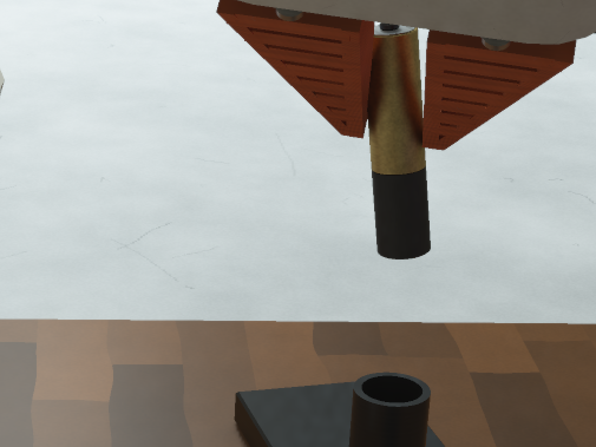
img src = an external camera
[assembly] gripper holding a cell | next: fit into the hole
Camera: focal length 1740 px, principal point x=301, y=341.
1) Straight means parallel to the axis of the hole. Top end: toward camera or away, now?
away
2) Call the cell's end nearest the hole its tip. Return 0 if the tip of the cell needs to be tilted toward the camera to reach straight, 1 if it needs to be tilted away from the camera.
1
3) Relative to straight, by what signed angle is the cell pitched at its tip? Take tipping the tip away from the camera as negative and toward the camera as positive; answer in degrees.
+2°
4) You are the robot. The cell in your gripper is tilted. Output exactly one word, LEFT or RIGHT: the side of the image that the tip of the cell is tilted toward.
RIGHT
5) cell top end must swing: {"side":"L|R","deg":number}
{"side":"R","deg":8}
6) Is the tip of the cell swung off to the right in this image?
Yes.
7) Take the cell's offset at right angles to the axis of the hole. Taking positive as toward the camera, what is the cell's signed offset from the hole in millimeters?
-1.7 mm
